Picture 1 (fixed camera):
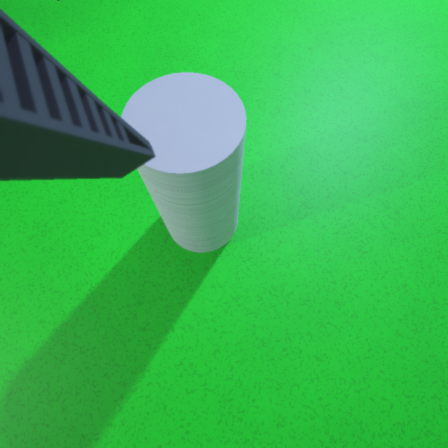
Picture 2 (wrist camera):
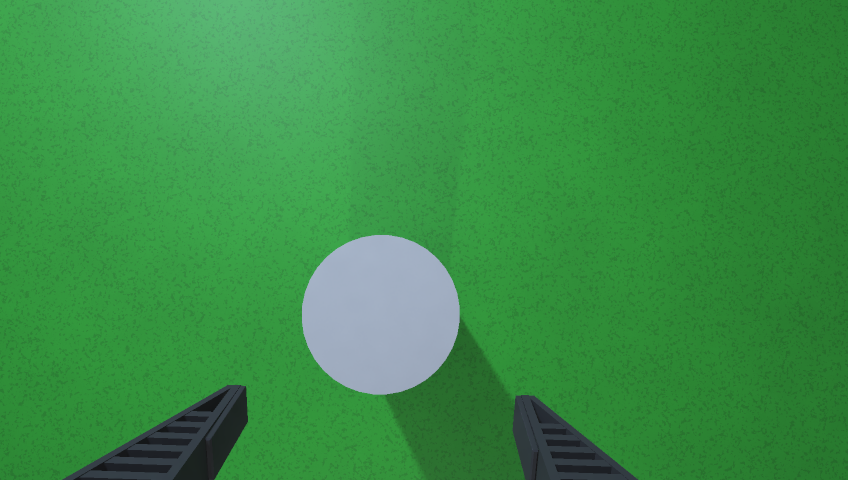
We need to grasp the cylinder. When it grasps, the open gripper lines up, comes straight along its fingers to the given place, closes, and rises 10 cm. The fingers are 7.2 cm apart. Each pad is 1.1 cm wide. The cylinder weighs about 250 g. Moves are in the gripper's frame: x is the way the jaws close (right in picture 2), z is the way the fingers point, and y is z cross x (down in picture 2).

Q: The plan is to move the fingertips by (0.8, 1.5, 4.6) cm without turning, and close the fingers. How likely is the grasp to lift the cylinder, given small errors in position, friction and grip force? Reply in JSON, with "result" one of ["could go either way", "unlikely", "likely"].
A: {"result": "unlikely"}

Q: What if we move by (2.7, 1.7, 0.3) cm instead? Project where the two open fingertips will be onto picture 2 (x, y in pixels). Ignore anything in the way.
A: (348, 455) and (601, 463)

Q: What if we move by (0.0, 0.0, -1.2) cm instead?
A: (230, 430) and (521, 440)

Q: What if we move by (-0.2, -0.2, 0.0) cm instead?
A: (240, 397) and (507, 407)

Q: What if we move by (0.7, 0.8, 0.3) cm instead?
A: (277, 423) and (534, 432)
